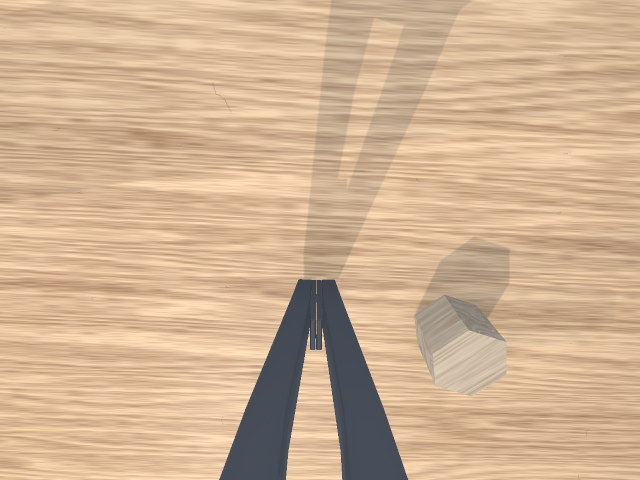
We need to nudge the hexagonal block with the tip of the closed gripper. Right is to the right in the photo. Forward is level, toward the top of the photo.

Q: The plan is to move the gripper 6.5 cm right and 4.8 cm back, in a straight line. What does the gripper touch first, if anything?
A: The hexagonal block
